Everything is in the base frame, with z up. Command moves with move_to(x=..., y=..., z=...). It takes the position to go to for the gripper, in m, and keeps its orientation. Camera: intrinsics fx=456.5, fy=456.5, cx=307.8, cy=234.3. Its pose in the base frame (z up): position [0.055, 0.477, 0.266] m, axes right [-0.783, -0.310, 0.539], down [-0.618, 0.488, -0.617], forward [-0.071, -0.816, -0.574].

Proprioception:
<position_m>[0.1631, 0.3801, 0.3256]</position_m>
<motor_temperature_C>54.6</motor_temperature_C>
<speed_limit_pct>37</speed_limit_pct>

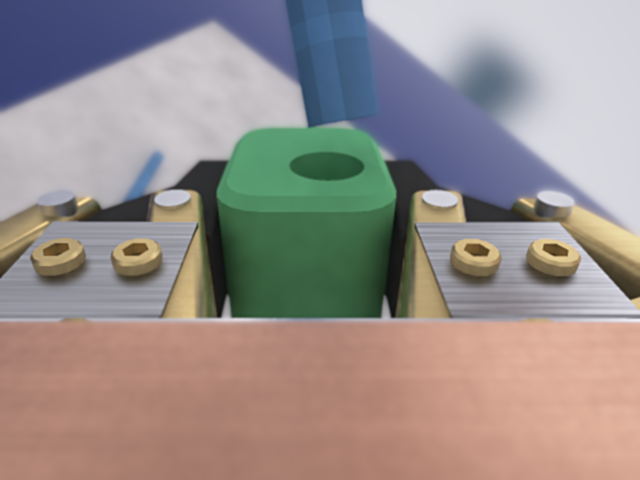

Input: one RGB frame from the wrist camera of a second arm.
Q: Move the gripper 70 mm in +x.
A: move_to(x=0.2331, y=0.3801, z=0.3256)
